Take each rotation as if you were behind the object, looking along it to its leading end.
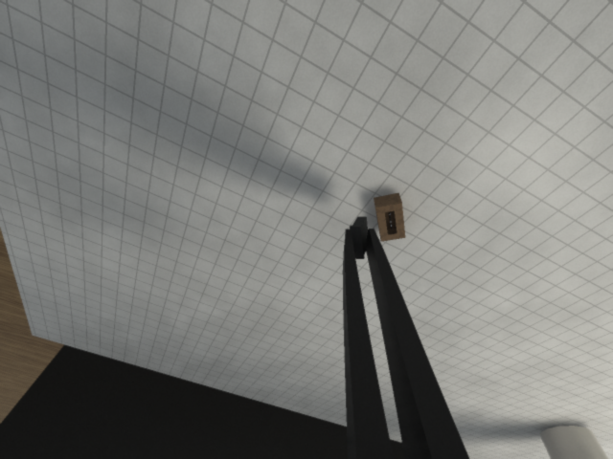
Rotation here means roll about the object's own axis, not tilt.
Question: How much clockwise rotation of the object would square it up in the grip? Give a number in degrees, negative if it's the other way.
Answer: 9.3
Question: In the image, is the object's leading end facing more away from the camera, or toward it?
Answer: away
